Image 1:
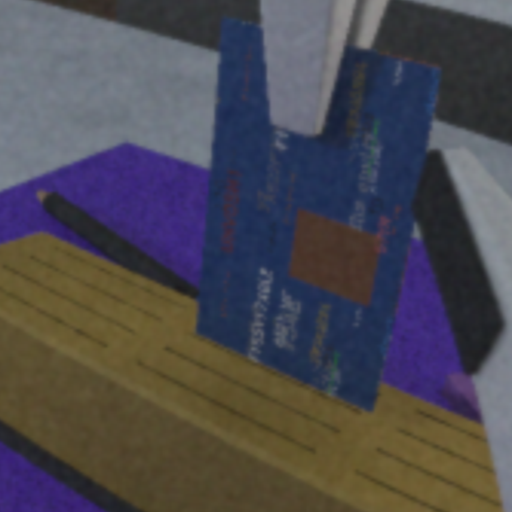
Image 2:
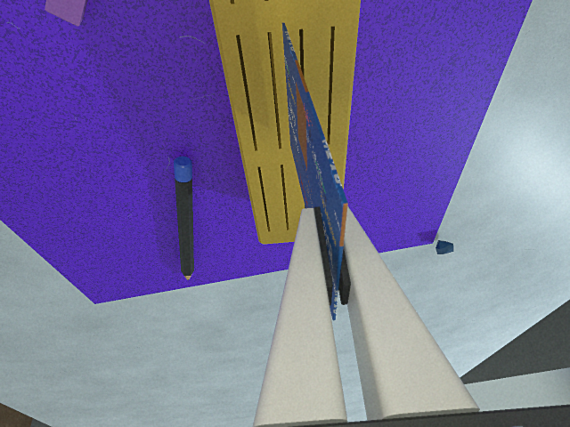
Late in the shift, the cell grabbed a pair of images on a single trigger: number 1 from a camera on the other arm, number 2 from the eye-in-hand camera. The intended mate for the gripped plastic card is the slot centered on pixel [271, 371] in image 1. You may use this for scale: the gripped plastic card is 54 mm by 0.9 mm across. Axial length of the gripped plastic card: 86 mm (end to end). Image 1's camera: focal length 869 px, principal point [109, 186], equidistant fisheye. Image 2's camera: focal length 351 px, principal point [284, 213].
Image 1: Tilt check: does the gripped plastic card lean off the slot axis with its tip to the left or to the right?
right

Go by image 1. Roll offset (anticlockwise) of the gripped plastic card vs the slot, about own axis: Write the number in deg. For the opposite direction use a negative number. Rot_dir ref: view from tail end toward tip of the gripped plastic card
0

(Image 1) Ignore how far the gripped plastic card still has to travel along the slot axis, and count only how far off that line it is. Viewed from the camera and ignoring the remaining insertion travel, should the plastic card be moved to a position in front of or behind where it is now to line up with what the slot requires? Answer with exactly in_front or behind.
behind

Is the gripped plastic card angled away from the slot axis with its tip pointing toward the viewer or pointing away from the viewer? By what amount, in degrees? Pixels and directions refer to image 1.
away, 4 degrees

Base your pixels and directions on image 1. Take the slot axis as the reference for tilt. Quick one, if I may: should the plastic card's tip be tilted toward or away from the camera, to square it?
Toward
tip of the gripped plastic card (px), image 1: [280, 371]
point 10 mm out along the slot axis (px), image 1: [278, 339]
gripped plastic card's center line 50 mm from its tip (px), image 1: [306, 192]
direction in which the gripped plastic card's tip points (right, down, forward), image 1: [-0.03, 0.92, 0.39]
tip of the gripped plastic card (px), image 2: [287, 92]
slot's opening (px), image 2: [275, 98]
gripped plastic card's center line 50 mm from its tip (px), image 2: [311, 177]
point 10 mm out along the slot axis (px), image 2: [276, 111]
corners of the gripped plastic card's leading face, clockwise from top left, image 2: [282, 26], [284, 26], [292, 142], [290, 143]
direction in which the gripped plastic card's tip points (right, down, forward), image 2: [-0.14, -0.75, 0.64]
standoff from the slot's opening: 4.5 mm
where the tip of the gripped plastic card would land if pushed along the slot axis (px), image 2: [287, 86]
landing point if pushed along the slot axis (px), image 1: [276, 386]
